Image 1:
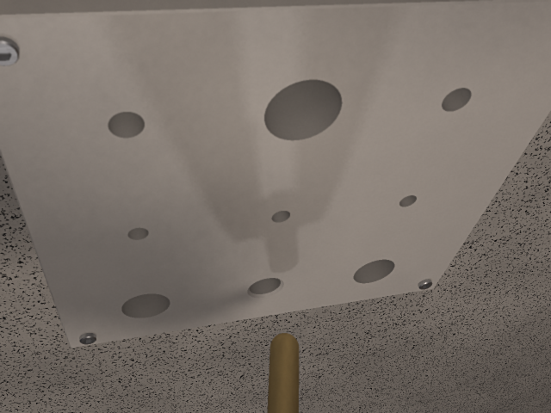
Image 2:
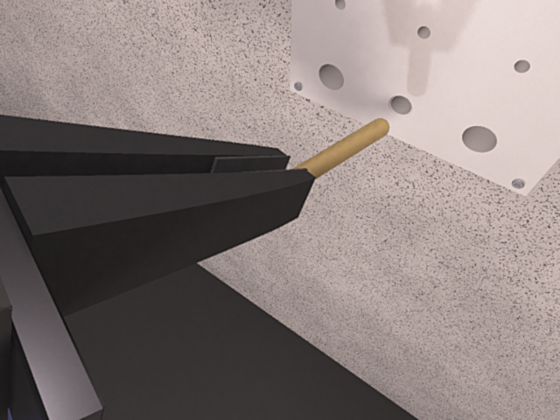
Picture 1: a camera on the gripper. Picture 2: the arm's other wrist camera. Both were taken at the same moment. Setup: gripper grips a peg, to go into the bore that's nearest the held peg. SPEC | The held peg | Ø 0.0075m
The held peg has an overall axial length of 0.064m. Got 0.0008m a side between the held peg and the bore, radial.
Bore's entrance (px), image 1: (265, 288)
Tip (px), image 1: (284, 335)
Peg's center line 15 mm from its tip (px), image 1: (283, 389)
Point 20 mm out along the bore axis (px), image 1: (283, 353)
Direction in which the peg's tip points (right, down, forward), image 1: [0.03, -0.74, 0.67]
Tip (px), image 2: (386, 124)
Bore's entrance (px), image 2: (400, 106)
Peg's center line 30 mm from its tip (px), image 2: (329, 158)
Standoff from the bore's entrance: 16.6 mm
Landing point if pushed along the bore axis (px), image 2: (404, 100)
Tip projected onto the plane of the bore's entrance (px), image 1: (270, 280)
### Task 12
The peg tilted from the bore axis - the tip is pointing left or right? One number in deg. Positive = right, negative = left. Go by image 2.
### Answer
16.5
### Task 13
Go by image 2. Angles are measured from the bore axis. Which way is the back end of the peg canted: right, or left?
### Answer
It's canted left.
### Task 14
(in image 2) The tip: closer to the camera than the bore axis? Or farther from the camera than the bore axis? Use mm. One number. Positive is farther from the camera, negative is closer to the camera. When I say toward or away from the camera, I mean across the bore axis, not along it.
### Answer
-3.8
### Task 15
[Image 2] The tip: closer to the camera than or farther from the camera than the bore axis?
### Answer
Closer
